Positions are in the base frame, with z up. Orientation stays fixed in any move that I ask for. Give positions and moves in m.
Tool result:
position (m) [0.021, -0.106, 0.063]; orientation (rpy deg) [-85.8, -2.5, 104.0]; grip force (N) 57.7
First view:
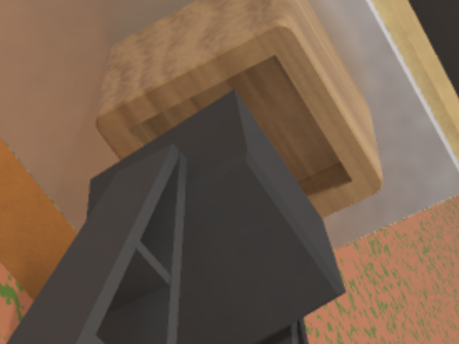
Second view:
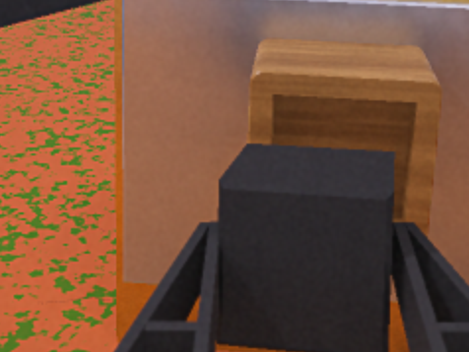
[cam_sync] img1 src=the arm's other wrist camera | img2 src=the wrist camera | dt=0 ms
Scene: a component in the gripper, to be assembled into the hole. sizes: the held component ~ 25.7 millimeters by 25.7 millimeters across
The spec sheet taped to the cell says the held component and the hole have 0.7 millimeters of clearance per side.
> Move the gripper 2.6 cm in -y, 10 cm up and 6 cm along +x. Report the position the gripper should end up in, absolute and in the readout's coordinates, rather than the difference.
[0.081, -0.132, 0.163]
